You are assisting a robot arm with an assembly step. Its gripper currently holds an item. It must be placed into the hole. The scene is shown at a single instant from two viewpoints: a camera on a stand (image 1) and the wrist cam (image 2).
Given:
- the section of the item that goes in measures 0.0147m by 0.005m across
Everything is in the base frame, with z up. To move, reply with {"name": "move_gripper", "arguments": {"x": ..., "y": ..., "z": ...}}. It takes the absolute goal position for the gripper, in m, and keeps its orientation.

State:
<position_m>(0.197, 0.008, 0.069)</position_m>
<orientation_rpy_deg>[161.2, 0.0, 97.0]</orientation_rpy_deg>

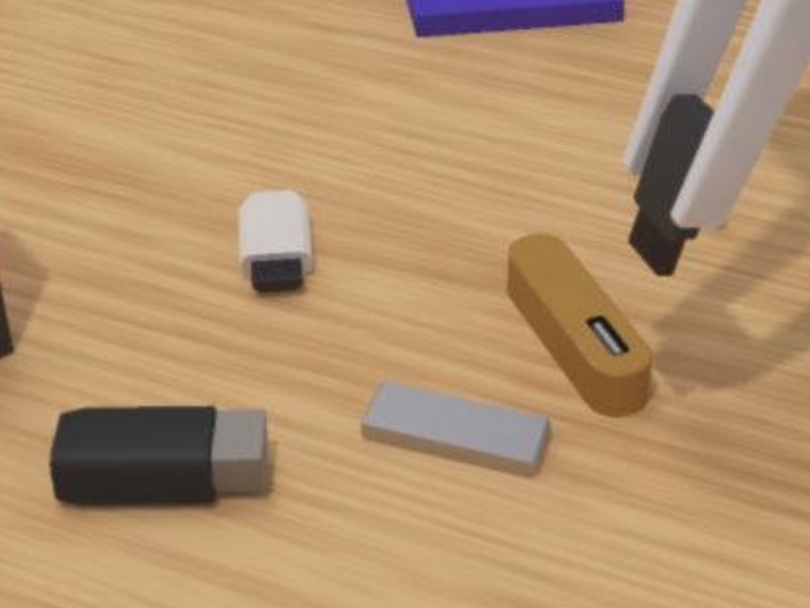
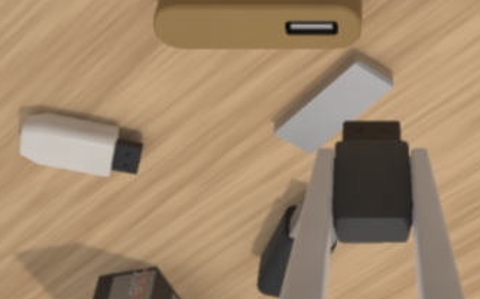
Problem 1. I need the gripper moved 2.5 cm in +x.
{"name": "move_gripper", "arguments": {"x": 0.222, "y": 0.008, "z": 0.069}}
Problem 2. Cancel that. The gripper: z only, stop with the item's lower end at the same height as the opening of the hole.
{"name": "move_gripper", "arguments": {"x": 0.197, "y": 0.008, "z": 0.031}}
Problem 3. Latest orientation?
[161.2, 0.0, 97.0]
